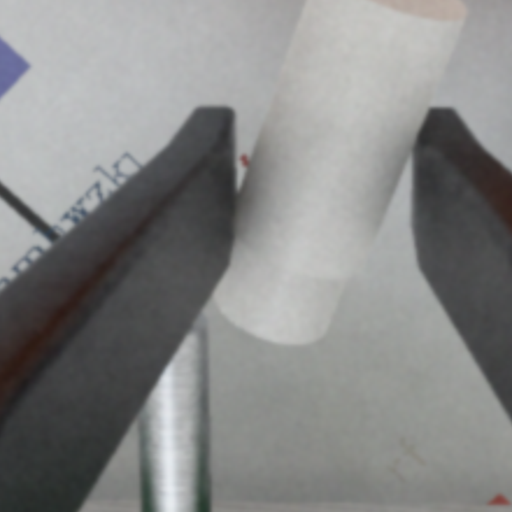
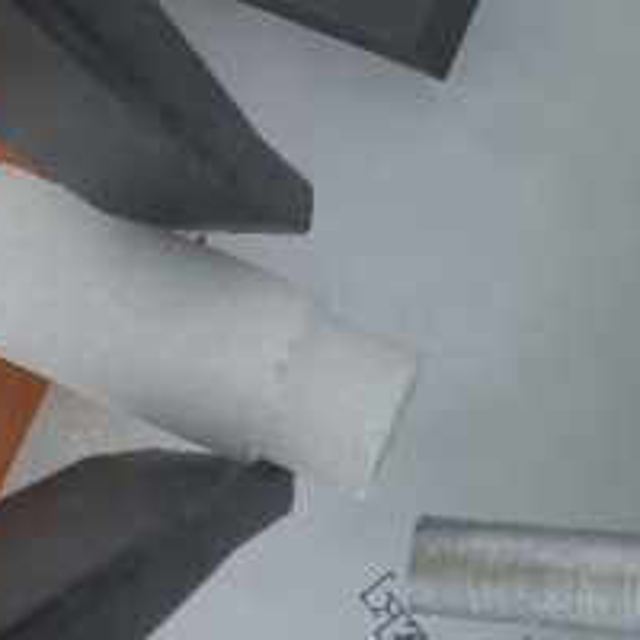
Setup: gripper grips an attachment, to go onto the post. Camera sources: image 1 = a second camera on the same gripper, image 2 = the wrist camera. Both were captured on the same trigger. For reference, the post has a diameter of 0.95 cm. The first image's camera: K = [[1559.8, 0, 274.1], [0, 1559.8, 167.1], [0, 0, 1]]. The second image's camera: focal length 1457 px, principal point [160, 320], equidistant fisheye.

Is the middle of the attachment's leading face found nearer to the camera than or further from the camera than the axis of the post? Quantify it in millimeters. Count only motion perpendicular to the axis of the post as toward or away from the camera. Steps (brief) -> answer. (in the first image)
The first image: leading end at [270, 311], post at [171, 322]
The second image: leading end at [395, 427], post at [418, 563]
Let g be the gap along the axis, d the offset away from the first image's camera, and s the offset to the right in the first image
s ≈ 12.6 mm
In the first image it looks 1.0 mm out along the axis: 0.92 g + 0.39 d - 0.01 s = 1.0
In the second image it looks 3.4 mm out along the axis: 0.98 g - 0.19 d + 0.01 s = 3.4
Solving: g = 2.7 mm, d = -3.4 mm
Final answer: Nearer, 3.4 mm

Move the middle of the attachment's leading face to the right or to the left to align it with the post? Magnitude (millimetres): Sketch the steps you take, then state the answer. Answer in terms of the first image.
Leading end at [270, 311], post at [171, 322]
Gap along the axis ≈ 2.6 mm
Pushed straight on, it lands at [270, 330]
Its miss has a component of 98.8 px to the right
Scale that way ≈ 7.82 px/mm
Offset = 98.8 / 7.82 = 12.6 mm
Final answer: Left, 12.6 mm

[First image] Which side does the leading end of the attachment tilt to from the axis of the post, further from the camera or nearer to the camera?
Further

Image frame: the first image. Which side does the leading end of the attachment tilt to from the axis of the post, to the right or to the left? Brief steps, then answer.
Leading end at [270, 311]
30 mm back along its center line: [349, 103]
If it were straight, that would be at [268, 80]
The difference has a component of 78.9 px to the right
At about 8.33 px/mm, that's 78.9 / 8.33 = 9.5 mm
Its tail end leans asin(9.5 / 30) = 18° that way, so its leading end points to the left
Final answer: Left
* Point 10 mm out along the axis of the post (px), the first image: [169, 249]
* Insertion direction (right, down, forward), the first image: [0.01, 0.95, 0.30]
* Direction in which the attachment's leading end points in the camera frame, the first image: [-0.32, 0.86, 0.40]
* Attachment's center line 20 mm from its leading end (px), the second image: [202, 344]
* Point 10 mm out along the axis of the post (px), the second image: [316, 553]
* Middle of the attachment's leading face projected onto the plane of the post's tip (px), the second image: [423, 429]

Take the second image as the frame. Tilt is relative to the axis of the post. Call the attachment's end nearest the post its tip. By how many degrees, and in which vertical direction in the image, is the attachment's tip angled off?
18° down

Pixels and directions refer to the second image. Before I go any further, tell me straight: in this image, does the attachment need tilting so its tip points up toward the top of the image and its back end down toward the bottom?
Yes
